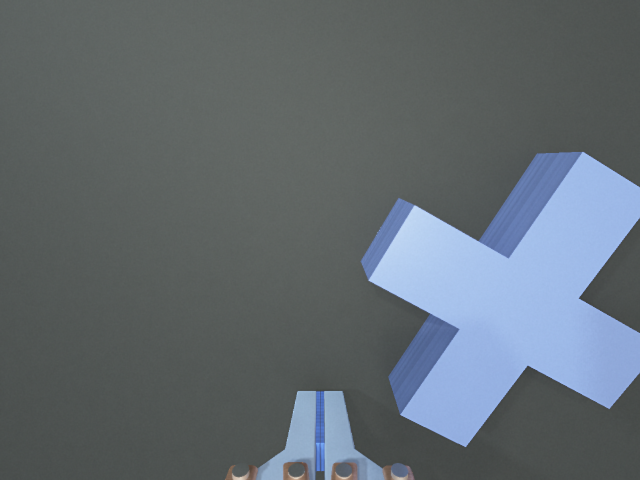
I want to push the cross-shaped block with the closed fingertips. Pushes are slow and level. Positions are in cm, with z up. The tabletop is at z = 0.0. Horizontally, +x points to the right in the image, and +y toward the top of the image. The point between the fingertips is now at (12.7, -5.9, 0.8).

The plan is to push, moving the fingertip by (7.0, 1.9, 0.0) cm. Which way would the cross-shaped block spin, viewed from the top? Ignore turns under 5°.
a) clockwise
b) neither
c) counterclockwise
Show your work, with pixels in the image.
The push goes from (320, 403) to (509, 357).
In the image, it goes mostly right.
The center of mass is at (501, 300). Projected to the push's height, it's at (497, 297).
The push's line passes below the center of mass.
Pushing right, below the center of mass, turns it counterclockwise.
Answer: c

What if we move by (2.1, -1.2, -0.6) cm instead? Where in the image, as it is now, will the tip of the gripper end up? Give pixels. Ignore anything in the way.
(371, 419)

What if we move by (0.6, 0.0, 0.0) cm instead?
(337, 403)

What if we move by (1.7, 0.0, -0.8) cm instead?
(363, 390)
